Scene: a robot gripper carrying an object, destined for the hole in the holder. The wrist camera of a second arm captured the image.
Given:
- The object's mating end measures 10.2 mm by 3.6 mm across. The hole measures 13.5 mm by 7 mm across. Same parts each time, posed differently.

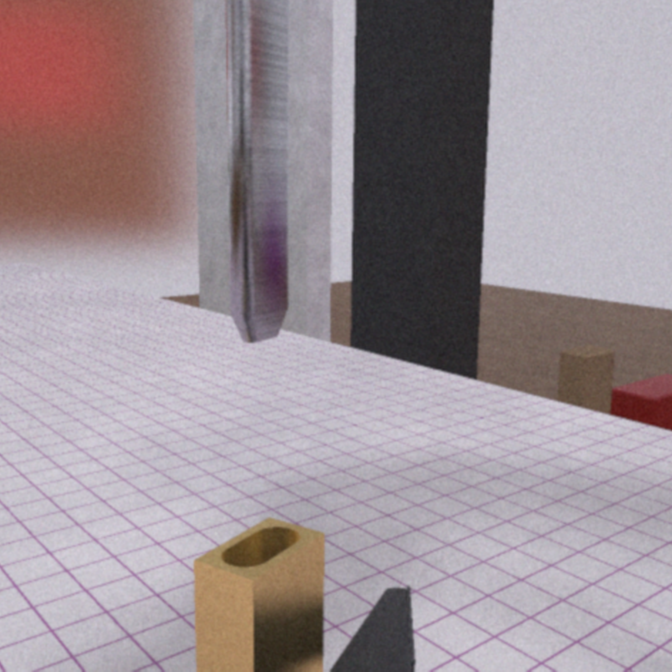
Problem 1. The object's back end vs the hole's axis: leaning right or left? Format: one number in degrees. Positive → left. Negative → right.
0

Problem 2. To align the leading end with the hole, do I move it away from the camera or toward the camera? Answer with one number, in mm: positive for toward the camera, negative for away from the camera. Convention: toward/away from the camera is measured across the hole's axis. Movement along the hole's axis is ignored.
0.0

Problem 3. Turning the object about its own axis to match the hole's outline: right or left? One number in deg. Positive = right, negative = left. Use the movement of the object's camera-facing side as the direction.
0

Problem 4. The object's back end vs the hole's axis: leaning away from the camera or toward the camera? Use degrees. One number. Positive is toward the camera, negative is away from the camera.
0
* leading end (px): (260, 338)
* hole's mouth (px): (261, 545)

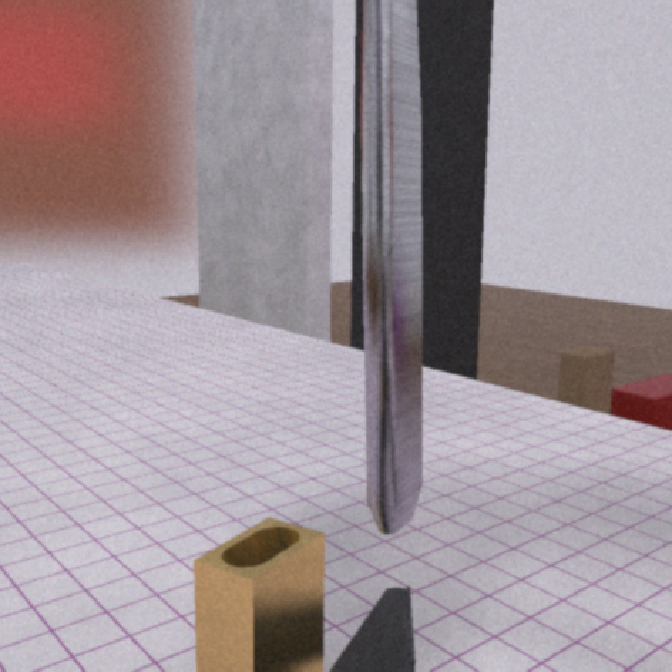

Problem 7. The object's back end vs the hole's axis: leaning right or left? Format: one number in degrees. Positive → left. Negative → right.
2

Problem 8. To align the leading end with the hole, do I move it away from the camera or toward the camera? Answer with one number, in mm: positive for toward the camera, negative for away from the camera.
-17.2

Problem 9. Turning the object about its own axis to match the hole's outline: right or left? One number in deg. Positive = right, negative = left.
-3

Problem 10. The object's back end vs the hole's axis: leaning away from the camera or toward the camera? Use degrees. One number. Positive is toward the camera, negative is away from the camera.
-2
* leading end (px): (396, 524)
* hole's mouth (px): (261, 545)

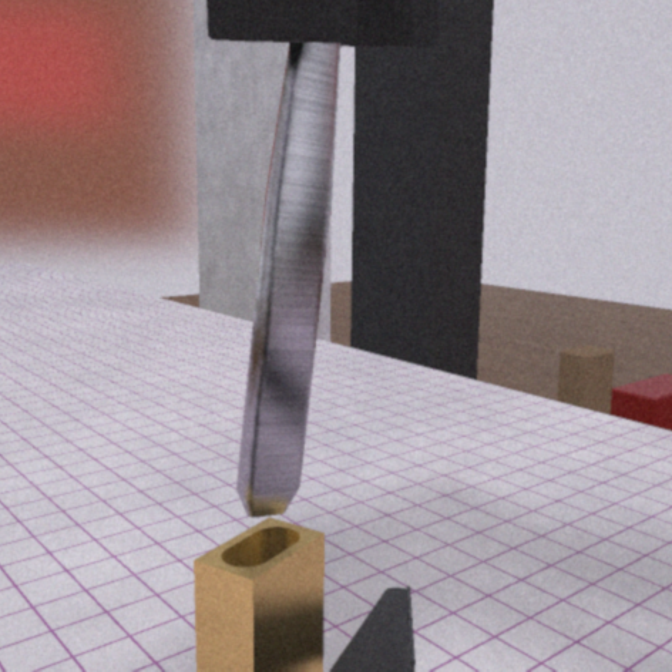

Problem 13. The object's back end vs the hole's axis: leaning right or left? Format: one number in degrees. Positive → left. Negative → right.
-6

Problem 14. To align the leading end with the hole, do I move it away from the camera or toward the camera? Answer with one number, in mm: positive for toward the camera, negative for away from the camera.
5.7

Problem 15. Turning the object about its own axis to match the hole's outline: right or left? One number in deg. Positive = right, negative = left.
24

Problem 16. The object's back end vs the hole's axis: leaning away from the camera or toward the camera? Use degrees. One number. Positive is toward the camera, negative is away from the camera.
-3
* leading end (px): (265, 513)
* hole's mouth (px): (261, 545)

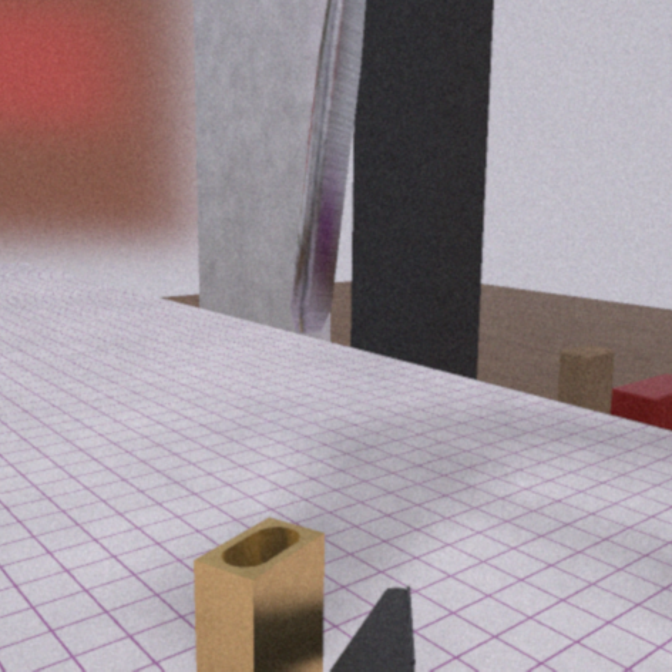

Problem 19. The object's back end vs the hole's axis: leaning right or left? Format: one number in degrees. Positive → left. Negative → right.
-6

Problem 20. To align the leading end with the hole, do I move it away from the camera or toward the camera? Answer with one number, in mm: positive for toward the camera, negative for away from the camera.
32.6

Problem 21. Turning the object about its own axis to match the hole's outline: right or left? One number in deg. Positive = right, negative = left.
0

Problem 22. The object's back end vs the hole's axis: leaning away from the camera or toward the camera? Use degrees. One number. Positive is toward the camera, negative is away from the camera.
-3
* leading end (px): (308, 331)
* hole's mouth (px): (261, 545)

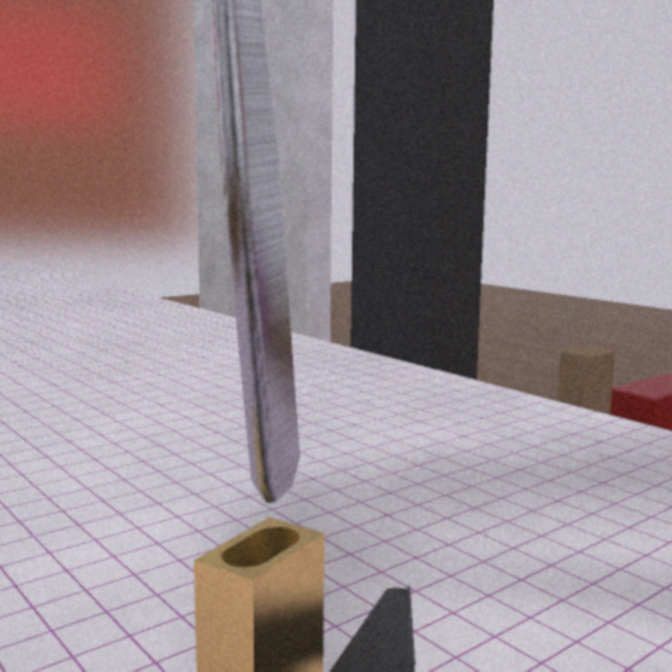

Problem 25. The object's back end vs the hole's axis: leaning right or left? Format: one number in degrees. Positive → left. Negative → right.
4

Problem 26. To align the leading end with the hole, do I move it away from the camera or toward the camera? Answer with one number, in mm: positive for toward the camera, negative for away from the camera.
0.8

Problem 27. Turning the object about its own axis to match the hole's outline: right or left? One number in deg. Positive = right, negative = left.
-7

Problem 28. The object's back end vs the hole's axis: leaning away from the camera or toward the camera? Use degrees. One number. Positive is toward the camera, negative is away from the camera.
6
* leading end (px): (278, 492)
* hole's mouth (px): (261, 545)

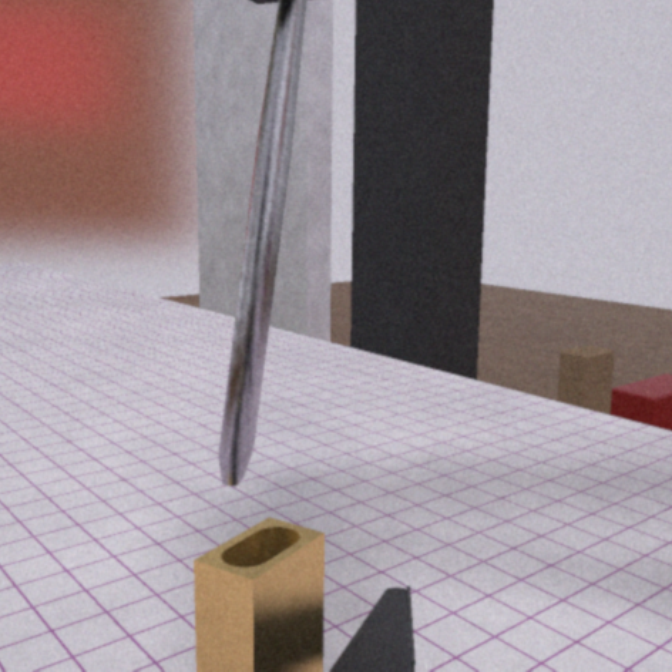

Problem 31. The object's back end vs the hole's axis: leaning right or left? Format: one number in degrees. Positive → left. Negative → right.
-8

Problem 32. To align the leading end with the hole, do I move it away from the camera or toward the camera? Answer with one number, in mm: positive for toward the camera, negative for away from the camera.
-0.9

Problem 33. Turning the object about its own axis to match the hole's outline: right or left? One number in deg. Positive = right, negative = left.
-29

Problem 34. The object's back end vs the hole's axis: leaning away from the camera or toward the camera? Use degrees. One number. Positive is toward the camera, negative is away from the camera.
-7
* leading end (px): (232, 480)
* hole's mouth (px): (261, 545)

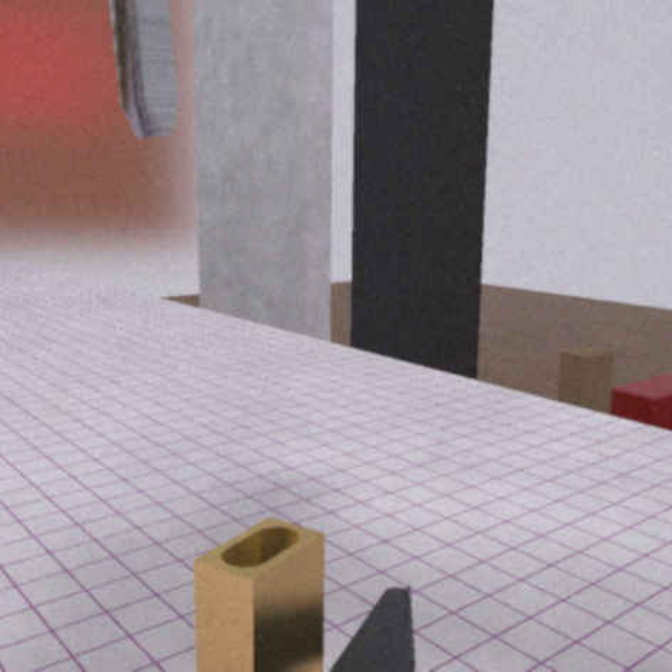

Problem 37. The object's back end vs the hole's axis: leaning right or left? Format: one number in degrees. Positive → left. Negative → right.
4

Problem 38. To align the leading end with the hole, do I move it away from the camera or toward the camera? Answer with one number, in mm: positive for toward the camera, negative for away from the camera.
7.0

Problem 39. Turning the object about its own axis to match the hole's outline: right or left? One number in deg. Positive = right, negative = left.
-11

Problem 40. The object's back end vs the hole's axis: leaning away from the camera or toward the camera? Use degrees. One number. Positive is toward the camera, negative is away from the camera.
4
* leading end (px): (154, 137)
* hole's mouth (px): (261, 545)

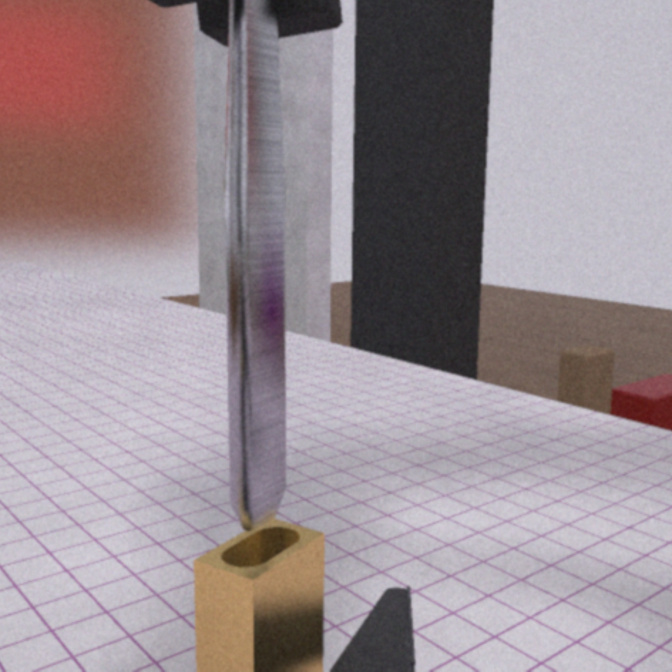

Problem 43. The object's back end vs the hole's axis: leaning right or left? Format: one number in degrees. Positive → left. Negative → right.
0

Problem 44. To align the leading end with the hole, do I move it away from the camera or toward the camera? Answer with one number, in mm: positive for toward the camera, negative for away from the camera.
-0.4

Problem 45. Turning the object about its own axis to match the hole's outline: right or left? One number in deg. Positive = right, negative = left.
0

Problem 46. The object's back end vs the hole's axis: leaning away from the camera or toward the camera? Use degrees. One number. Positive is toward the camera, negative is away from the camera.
0
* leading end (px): (258, 522)
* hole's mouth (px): (261, 545)
